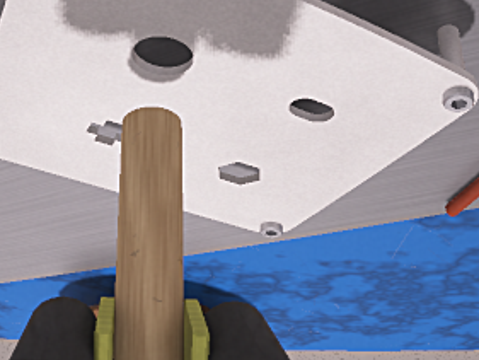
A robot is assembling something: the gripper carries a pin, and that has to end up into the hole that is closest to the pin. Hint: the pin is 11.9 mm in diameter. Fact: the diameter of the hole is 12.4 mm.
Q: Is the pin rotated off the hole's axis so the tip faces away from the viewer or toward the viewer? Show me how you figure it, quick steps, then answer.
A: If it were straight, the pin would be seen about 57° from end-on
It's seen about 55° from end-on
Its back end leans 57 - 55 = 2° toward the viewer, so its tip points away from the viewer
Answer: Away
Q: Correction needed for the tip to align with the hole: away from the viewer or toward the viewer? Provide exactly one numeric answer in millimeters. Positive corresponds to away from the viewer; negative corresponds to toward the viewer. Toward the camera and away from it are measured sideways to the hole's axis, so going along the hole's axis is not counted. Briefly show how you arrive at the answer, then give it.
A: Tip at (151, 124), hole at (162, 56)
Gap along the axis ≈ 12.1 mm
Pushed straight in, it lands at (158, 75)
Its miss has a component of 19.7 px away from the viewer
Scale that way ≈ 2.99 px/mm
Offset = 19.7 / 2.99 = 6.6 mm
Answer: -6.6
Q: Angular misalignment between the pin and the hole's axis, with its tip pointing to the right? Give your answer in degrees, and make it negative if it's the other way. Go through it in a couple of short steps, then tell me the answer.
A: Tip at (151, 124)
30 mm back along its center line: (149, 264)
If it were straight, that would be at (132, 265)
The difference has a component of 17.3 px to the right
At about 5.64 px/mm, that's 17.3 / 5.64 = 3.1 mm
Its back end leans asin(3.1 / 30) = 6° that way, so its tip points to the left
Answer: -6
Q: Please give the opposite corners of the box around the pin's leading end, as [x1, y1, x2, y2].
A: [121, 106, 181, 141]
